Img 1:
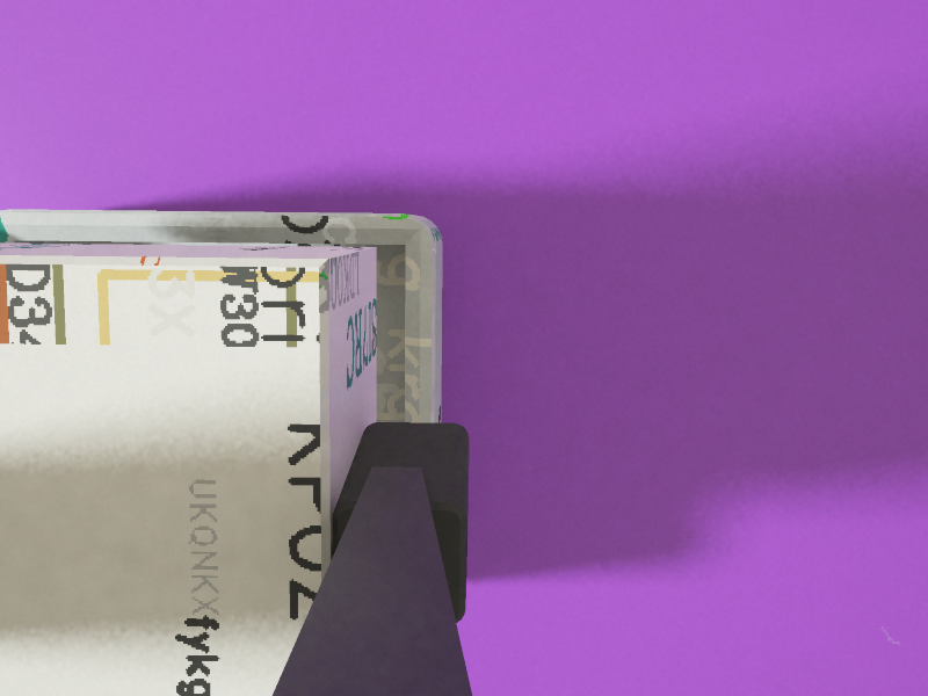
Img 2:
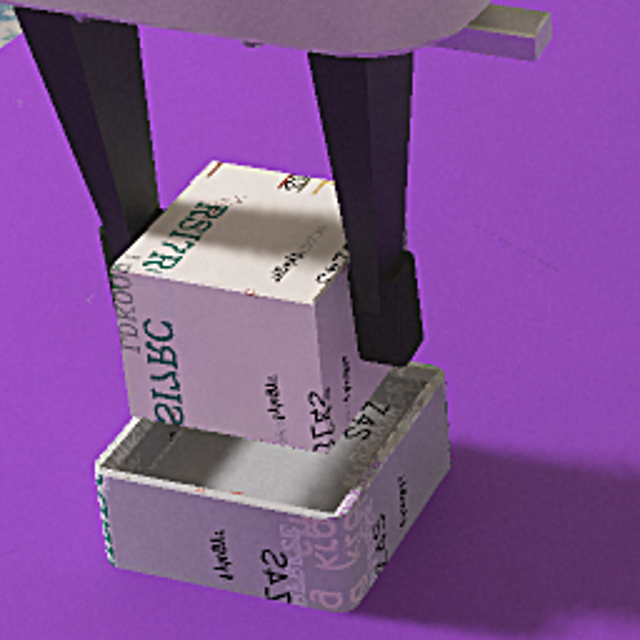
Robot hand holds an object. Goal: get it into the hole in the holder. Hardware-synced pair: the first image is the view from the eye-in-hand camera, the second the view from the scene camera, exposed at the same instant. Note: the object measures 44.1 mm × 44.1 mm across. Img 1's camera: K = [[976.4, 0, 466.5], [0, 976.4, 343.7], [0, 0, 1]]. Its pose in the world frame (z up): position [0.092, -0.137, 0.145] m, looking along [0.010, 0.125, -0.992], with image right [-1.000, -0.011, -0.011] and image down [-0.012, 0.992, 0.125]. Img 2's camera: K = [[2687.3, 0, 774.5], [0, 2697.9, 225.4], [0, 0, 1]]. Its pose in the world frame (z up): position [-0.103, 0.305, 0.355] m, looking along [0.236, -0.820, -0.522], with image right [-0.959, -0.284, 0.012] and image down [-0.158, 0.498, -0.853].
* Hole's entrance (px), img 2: (274, 417)
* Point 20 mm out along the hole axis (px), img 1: (157, 479)
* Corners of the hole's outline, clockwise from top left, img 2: (220, 335), (427, 374), (332, 507), (112, 463)
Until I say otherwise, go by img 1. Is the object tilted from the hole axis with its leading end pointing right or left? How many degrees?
0.0°
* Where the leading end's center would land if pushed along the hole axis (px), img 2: (279, 411)
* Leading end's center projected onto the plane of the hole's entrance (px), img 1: (209, 418)
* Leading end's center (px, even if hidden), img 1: (189, 433)
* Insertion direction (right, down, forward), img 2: [-0.01, 0.85, 0.52]
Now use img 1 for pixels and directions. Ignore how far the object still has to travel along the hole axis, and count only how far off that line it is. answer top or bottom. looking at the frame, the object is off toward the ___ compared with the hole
top
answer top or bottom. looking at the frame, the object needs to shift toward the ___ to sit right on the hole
bottom
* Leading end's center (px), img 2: (276, 377)
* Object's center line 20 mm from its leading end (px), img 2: (267, 297)
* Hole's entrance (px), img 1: (209, 438)
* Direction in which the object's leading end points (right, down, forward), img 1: [0.01, -0.12, 0.99]
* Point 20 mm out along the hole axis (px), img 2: (265, 338)
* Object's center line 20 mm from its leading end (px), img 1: (128, 477)
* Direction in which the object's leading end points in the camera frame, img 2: [-0.01, 0.85, 0.52]
